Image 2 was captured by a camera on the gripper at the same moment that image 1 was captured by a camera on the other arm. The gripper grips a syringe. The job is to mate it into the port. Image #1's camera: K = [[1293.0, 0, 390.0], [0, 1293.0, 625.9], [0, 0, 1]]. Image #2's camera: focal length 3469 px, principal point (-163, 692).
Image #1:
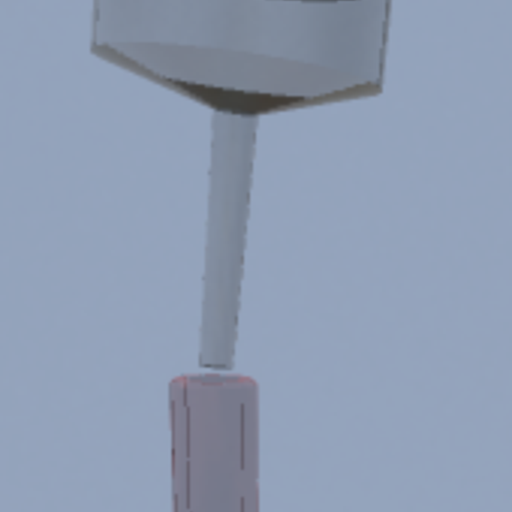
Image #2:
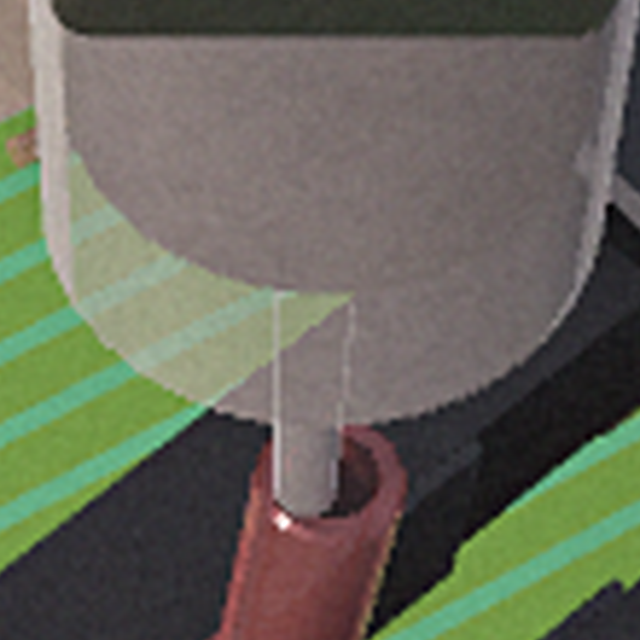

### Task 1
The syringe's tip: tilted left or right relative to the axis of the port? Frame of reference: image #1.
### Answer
Left

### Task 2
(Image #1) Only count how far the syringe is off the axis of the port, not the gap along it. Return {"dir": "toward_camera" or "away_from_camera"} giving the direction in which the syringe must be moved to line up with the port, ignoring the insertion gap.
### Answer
{"dir": "toward_camera"}

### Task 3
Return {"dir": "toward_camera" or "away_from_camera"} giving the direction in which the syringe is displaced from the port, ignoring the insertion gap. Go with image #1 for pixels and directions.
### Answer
{"dir": "away_from_camera"}

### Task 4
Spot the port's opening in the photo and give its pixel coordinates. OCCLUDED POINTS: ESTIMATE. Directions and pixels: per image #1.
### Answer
(213, 378)

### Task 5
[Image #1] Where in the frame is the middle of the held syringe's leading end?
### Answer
(215, 367)

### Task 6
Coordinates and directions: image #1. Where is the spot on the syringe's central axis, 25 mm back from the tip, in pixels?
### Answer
(240, 53)

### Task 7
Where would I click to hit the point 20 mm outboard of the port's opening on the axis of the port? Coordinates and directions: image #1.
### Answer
(207, 124)

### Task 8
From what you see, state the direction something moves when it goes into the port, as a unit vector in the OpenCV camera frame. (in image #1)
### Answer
[-0.02, 0.95, 0.30]

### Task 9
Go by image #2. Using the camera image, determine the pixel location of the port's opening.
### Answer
(332, 475)

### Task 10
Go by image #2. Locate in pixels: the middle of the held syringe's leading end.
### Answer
(305, 490)

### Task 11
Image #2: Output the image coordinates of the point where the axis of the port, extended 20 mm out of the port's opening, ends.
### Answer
(392, 246)

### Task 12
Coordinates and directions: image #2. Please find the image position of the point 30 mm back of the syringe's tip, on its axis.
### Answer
(325, 96)

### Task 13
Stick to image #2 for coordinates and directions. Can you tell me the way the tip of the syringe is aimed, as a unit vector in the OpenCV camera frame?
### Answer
[0.09, 0.48, 0.87]

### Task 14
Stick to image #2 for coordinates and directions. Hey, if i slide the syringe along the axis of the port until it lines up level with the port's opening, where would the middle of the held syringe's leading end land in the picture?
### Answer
(303, 497)

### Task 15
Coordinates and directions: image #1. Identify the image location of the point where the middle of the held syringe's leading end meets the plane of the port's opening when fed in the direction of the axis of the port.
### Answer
(216, 375)

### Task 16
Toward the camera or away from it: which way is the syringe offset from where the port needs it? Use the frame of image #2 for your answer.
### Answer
Toward

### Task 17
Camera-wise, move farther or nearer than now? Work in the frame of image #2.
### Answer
Farther
